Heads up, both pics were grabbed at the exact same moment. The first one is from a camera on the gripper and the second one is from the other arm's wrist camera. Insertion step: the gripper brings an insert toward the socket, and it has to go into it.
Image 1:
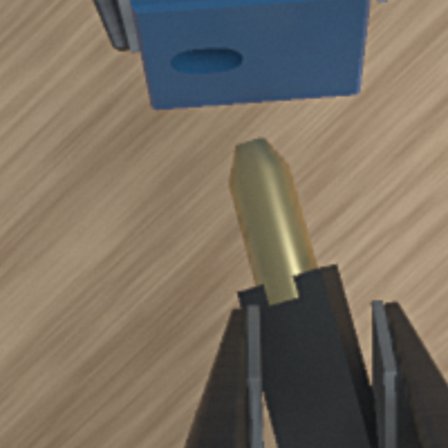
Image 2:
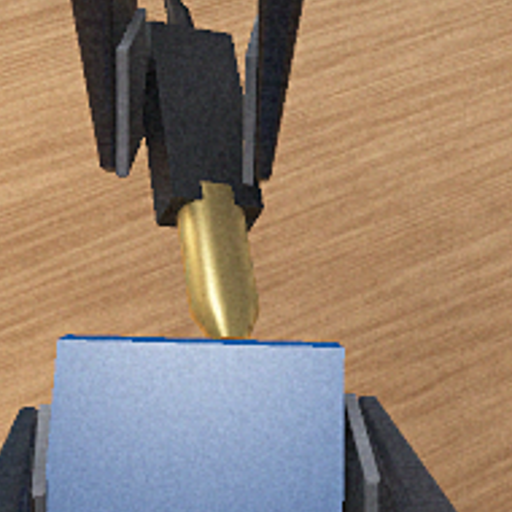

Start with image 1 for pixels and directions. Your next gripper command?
Tilt the insert's rear end 11° left and 16° to the near side, pivoting on its tip. Twist it 26° clockwise, as seen from its rear end. Shift the insert 5 mm left and 13 mm to the near side. Then guide it straight in.

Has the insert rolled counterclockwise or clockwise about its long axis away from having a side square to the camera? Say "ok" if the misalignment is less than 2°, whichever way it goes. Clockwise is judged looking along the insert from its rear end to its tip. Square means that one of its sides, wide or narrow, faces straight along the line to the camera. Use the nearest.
counterclockwise

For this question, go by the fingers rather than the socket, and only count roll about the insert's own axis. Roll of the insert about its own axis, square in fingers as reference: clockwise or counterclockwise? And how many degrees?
24° counterclockwise
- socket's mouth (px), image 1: x=206, y=61
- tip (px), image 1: x=250, y=141
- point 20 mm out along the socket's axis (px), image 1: x=215, y=199
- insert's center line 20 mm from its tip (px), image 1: x=287, y=280
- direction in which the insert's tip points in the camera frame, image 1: [-0.27, -0.93, 0.23]
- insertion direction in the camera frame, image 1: [-0.09, -0.86, 0.50]
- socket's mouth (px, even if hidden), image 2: x=266, y=374
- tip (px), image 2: x=230, y=343
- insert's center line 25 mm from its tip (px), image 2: x=205, y=184
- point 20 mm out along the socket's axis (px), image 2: x=271, y=211
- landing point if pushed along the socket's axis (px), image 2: x=228, y=399
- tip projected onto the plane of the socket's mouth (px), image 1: x=246, y=97

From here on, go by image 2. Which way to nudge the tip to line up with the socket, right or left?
right

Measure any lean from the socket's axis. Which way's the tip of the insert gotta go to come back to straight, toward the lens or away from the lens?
Away

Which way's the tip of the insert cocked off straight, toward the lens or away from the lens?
Toward
